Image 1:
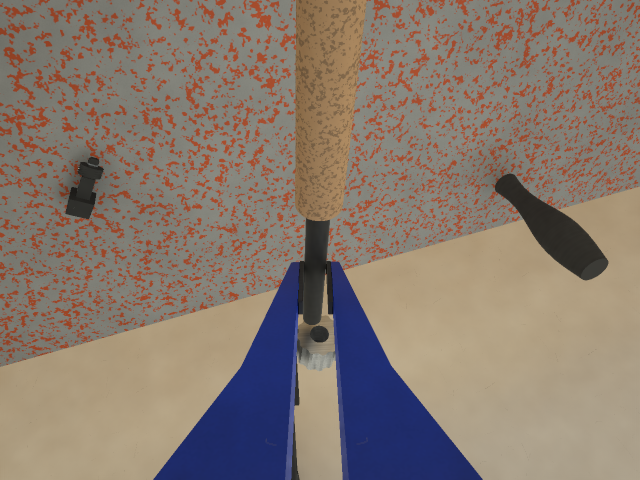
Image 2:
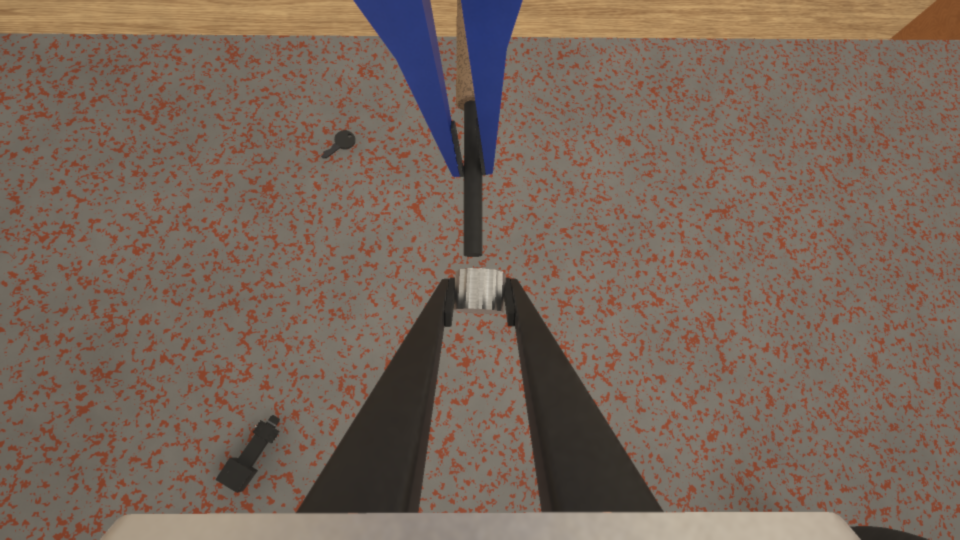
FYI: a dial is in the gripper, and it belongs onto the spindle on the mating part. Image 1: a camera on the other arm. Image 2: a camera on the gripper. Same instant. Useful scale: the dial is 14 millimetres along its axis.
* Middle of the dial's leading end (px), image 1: (319, 334)
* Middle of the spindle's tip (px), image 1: (312, 317)
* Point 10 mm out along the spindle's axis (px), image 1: (311, 329)
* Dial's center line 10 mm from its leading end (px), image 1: (317, 345)
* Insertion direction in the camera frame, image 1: [0.04, -0.65, -0.76]
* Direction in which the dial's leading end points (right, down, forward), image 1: [0.10, -0.65, -0.76]
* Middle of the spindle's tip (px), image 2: (472, 255)
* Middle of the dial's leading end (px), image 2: (480, 272)
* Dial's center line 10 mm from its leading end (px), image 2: (479, 299)
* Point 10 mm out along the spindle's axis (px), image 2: (472, 281)
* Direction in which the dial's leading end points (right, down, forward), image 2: [0.05, -0.98, 0.19]
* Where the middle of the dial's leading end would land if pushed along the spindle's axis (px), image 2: (480, 253)
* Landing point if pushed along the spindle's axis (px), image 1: (320, 324)
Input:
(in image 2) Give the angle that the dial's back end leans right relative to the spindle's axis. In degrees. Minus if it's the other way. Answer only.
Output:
-3
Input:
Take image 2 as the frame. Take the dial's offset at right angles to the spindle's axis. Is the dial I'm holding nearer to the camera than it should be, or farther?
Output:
It's nearer than it should be.
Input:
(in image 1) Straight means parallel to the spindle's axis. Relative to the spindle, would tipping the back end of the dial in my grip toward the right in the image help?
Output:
Yes
